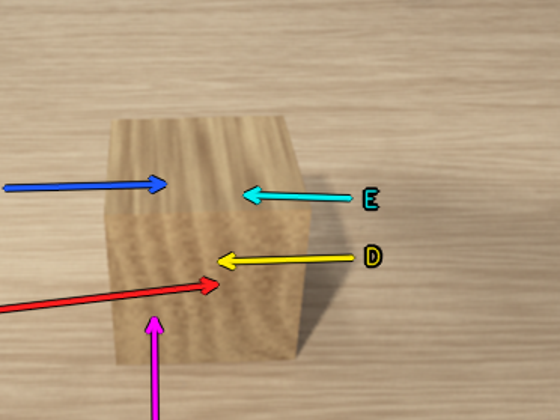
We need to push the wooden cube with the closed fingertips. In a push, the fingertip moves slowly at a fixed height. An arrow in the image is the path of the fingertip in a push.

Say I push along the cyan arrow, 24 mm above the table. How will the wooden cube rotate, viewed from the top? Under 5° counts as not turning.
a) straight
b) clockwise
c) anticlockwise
c

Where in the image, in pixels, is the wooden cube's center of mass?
(201, 237)

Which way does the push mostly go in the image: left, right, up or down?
left

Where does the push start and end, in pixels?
From (349, 198) to (246, 195)
